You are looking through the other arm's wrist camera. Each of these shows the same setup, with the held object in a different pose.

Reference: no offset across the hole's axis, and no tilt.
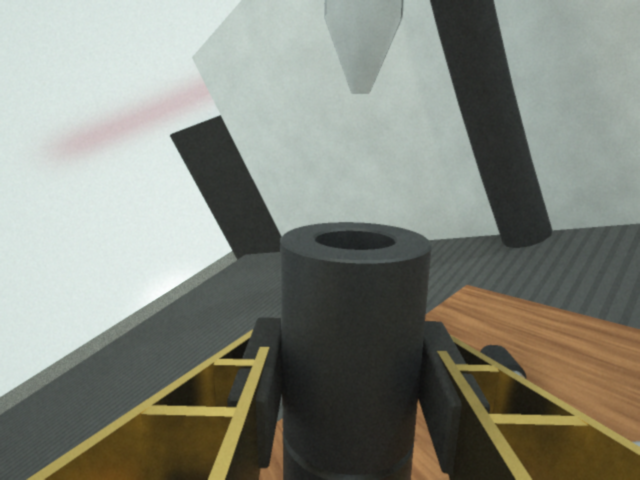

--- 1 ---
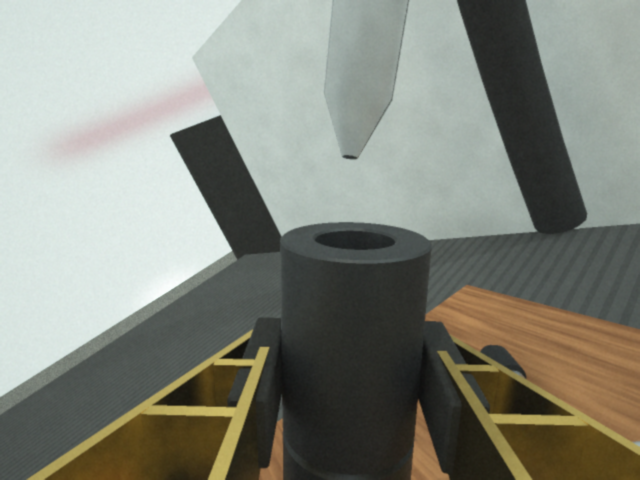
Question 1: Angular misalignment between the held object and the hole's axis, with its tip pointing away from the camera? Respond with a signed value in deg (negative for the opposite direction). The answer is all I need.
11

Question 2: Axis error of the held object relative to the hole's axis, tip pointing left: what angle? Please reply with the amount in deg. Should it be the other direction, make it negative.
6

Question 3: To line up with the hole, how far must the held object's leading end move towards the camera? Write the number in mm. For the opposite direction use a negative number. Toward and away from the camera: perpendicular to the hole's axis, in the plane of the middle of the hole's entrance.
8

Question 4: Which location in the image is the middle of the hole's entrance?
(354, 237)

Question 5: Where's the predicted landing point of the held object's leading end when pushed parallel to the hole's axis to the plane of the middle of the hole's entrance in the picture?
(347, 228)

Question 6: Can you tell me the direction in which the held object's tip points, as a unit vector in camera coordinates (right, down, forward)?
[-0.10, 0.89, 0.44]

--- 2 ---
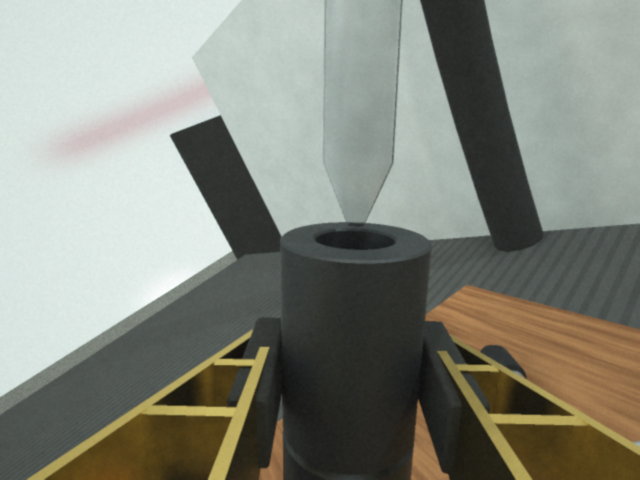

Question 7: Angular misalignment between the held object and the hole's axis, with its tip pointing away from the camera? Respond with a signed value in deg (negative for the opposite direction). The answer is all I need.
0

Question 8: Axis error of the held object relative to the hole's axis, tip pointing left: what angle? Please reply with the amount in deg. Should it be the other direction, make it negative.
0

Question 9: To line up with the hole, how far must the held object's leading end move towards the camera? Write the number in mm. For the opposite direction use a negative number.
1

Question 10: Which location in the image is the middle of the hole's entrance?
(354, 237)

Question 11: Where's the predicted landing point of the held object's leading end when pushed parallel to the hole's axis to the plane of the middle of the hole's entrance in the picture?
(355, 237)

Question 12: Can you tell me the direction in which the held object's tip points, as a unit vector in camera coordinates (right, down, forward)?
[-0.01, 0.97, 0.26]
